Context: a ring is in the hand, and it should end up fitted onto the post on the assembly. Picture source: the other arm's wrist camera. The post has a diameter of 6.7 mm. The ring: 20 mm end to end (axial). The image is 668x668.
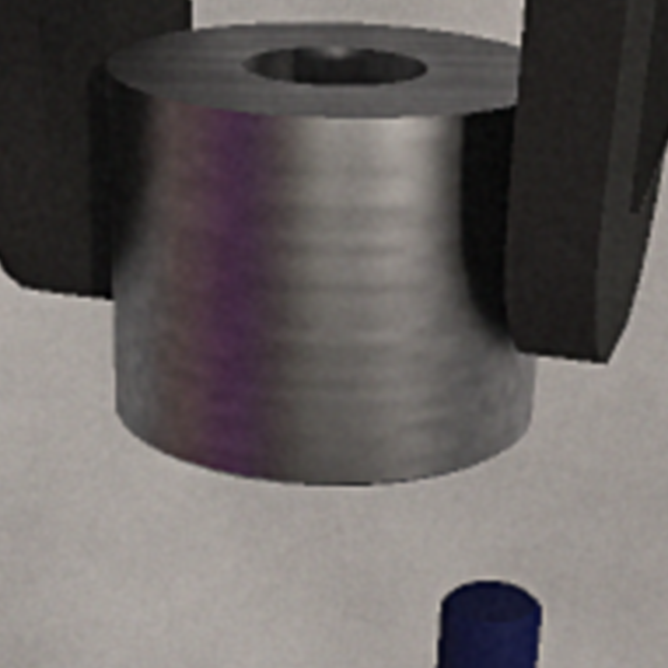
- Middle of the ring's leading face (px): (323, 407)
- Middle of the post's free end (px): (491, 601)
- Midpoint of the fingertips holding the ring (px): (329, 306)
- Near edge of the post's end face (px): (492, 623)
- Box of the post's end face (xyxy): [448, 580, 535, 623]
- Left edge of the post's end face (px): (448, 599)
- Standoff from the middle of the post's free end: 13.1 mm
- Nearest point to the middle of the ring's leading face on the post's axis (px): (507, 413)
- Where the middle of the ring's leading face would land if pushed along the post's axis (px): (318, 594)

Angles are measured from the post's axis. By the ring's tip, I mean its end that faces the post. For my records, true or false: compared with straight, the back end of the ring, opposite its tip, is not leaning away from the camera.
False

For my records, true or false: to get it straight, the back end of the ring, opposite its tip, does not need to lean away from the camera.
True

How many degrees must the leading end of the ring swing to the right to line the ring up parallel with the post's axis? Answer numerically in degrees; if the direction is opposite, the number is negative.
1

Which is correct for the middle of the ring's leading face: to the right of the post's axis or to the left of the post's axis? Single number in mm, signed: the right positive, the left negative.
-11.3
